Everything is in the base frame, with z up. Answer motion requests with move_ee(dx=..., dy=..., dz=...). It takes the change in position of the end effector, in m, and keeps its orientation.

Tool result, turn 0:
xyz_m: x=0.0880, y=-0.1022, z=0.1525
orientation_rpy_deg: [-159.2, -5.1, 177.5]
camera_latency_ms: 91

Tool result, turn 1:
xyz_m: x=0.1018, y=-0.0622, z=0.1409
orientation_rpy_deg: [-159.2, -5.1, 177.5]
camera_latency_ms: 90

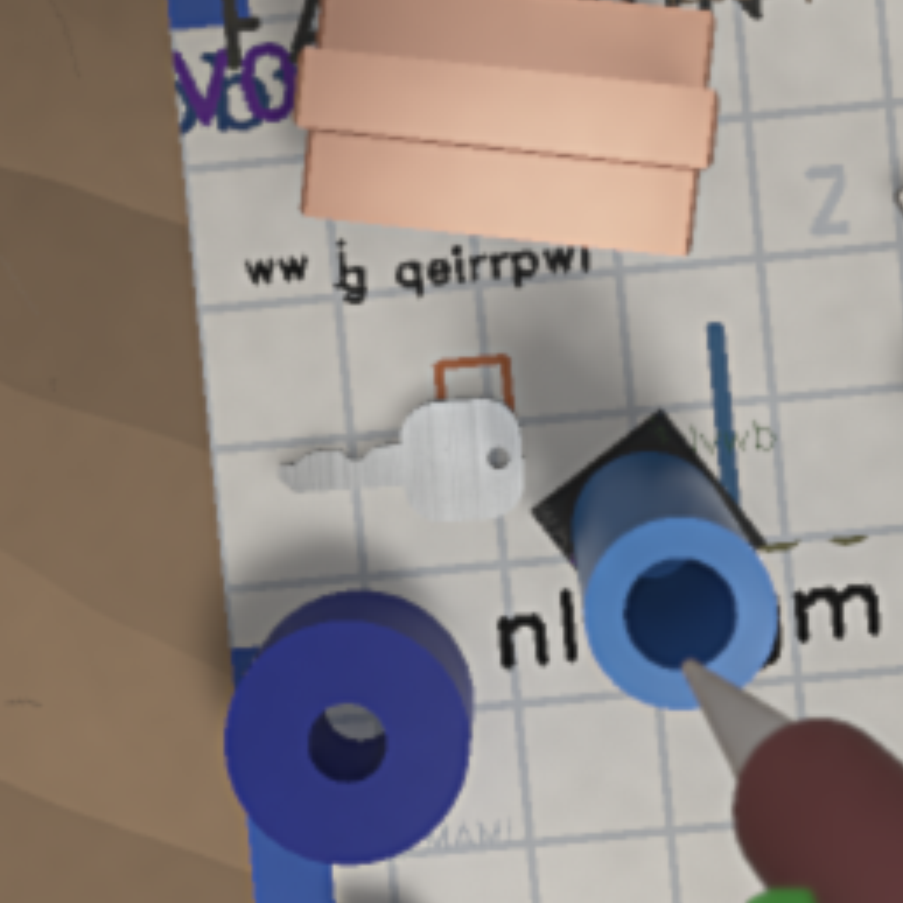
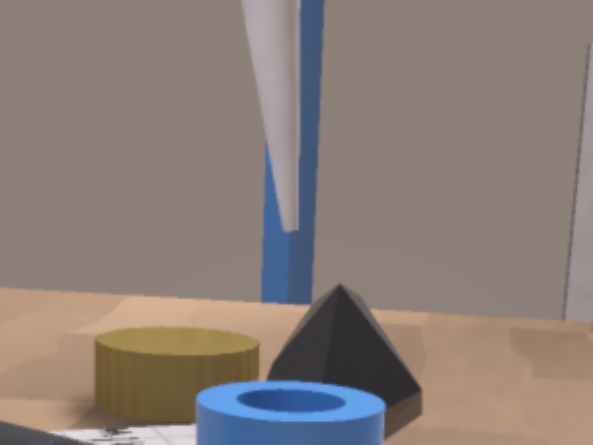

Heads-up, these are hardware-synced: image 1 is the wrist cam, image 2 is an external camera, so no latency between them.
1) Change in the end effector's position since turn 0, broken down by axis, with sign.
x=0.0138, y=0.0400, z=-0.0116
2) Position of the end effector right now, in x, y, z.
x=0.1018, y=-0.0622, z=0.1409
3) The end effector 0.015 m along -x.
move_ee(dx=-0.0150, dy=0.0000, dz=0.0000)
